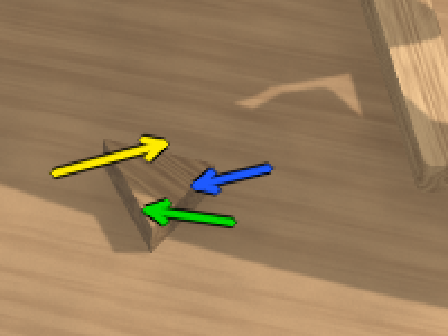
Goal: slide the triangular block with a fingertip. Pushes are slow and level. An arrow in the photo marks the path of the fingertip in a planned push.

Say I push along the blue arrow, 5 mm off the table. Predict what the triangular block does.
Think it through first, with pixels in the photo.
The push goes from (268, 168) to (196, 185).
In the photo, it goes mostly left.
The center of mass is at (155, 189). Projected to the push's height, it's at (155, 195).
The push's line passes through the center of mass.
Pushing left, through the center of mass, slides it with almost no turn.
Answer: It slides along with almost no turn.
